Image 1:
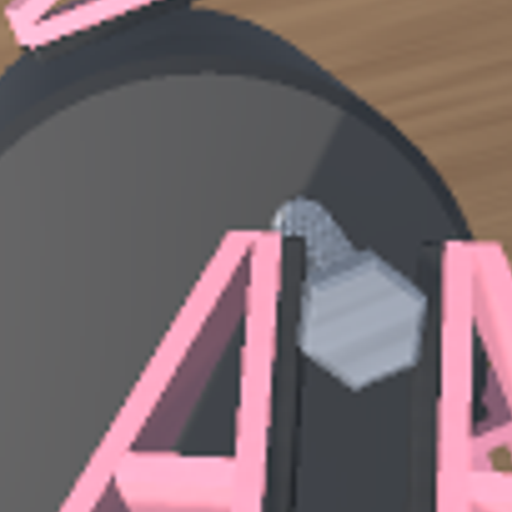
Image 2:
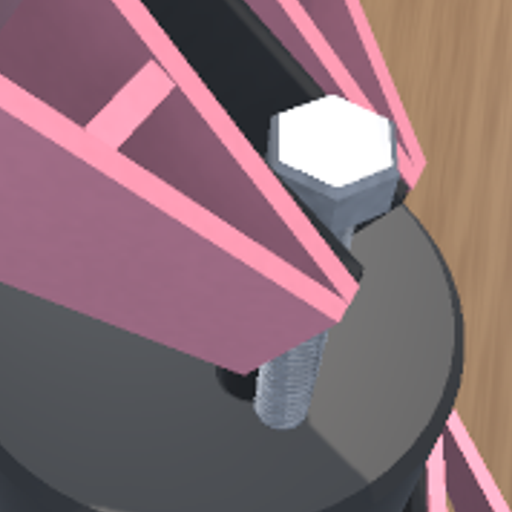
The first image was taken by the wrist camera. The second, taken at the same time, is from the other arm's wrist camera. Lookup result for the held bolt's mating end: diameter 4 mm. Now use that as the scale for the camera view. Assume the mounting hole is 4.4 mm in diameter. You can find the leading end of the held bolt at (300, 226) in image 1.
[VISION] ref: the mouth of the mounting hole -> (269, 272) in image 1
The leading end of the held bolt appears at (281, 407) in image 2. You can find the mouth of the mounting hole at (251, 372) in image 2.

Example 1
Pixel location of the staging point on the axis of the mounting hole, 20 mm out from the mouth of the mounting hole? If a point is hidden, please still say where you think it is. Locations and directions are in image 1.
(310, 352)
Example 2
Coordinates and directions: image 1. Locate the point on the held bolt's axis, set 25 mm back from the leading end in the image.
(363, 321)
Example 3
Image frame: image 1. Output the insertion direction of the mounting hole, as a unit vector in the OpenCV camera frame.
[-0.14, -0.23, 0.96]
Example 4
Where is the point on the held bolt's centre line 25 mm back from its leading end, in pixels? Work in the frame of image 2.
(332, 155)
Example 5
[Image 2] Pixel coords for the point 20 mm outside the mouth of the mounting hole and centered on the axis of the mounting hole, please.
(278, 182)
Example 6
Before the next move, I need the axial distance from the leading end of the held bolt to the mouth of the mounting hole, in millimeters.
0.3 mm
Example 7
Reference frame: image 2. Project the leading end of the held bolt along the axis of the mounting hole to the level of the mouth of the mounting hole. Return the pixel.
(280, 409)
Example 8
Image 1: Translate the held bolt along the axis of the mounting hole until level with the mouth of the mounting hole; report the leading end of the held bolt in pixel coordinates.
(299, 225)
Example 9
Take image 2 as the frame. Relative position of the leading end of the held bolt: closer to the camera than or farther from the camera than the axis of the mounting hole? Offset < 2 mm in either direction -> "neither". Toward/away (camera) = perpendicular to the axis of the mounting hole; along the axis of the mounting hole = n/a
Closer
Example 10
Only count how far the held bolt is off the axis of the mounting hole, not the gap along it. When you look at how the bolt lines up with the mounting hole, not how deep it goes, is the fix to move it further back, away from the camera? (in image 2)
Yes
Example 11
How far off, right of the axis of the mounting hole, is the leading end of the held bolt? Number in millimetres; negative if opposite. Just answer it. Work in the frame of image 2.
+2.6
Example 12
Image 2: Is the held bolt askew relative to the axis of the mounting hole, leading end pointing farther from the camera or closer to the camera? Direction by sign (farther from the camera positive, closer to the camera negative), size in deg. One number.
0
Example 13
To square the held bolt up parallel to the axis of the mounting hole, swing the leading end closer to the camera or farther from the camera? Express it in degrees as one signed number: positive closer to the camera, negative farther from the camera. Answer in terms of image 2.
0
